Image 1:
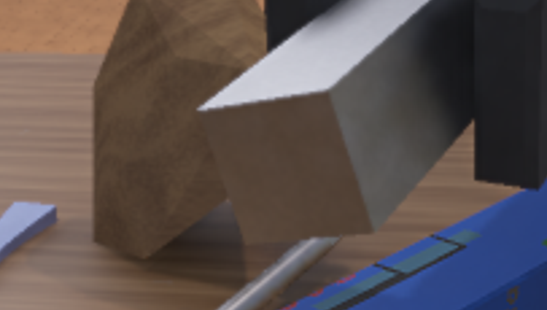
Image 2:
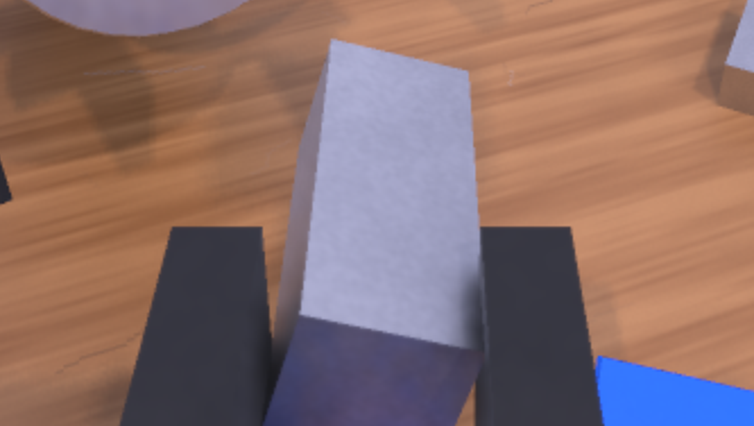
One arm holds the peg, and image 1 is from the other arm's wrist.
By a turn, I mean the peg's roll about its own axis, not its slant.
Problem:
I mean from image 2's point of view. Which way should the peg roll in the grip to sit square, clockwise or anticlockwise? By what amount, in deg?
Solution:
16.0° anticlockwise
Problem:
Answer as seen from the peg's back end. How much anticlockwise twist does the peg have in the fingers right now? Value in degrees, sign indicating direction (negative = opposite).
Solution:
-16.0
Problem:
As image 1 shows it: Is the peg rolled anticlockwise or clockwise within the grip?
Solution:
Anticlockwise
